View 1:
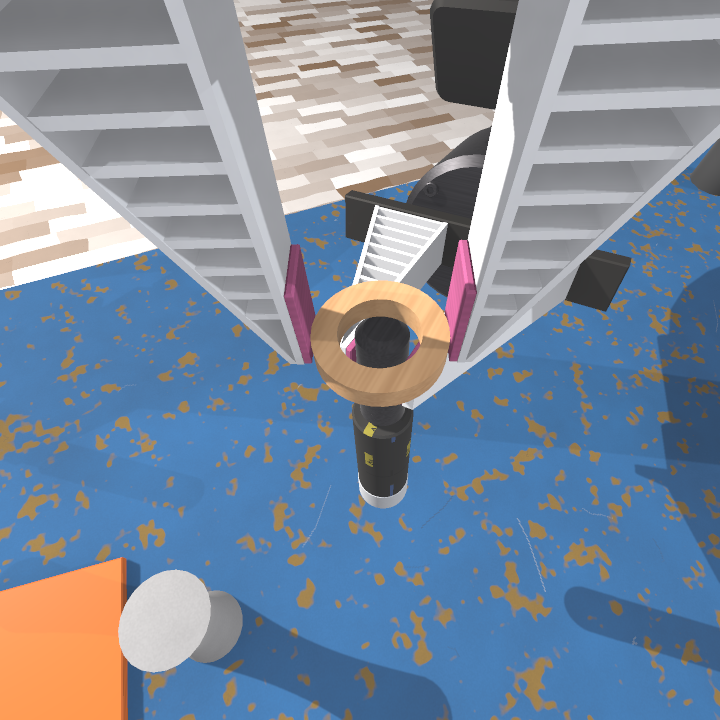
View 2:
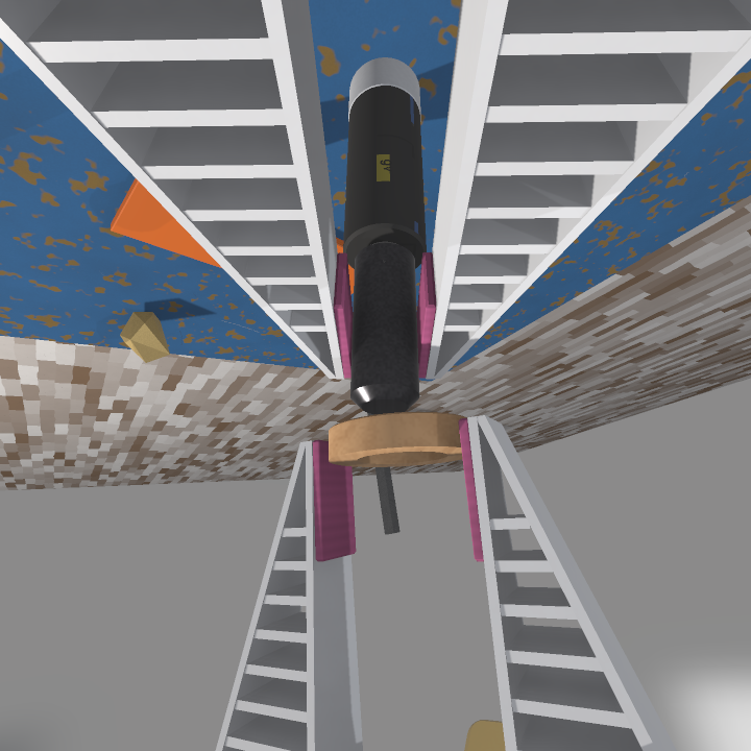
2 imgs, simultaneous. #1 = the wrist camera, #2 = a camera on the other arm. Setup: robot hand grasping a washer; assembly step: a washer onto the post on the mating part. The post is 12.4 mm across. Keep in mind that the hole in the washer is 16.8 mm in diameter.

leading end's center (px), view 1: [379, 348]
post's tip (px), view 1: [382, 327]
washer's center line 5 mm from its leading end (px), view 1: [379, 333]
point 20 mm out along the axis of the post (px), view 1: [381, 252]
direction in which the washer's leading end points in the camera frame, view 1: [0.05, 0.54, 0.84]
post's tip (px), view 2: [384, 407]
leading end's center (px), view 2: [400, 428]
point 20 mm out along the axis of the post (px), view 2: [385, 526]
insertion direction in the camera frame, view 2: [0.01, -0.92, 0.40]
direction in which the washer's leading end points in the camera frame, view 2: [-0.05, -0.95, 0.31]
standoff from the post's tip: 2 mm
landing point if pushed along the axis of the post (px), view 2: [400, 419]
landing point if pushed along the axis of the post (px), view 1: [379, 353]

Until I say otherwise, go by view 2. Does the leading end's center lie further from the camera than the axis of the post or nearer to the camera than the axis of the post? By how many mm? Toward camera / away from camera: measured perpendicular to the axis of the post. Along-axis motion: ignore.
further, 7 mm

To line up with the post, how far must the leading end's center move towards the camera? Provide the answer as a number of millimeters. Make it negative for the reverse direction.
7

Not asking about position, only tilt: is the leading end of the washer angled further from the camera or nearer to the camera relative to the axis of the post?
nearer

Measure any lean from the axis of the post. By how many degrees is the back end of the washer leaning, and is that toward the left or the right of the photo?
3°, toward the right.

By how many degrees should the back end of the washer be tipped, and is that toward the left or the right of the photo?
3°, toward the left.
